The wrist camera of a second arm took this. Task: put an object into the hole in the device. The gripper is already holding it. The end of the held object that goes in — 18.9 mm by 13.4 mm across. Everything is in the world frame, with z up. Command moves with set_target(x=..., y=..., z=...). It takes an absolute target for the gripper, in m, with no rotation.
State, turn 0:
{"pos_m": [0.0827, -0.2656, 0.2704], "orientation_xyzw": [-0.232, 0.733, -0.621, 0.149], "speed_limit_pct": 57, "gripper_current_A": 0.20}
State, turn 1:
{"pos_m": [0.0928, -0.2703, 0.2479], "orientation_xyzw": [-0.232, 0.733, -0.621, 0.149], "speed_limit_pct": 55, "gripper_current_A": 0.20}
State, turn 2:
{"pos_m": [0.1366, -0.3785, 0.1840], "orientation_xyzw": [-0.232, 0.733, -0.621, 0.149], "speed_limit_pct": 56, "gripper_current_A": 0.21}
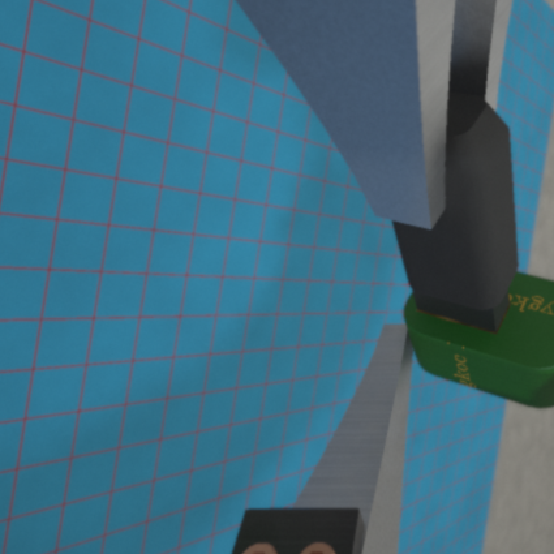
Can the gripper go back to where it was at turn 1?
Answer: set_target(x=0.0928, y=-0.2703, z=0.2479)
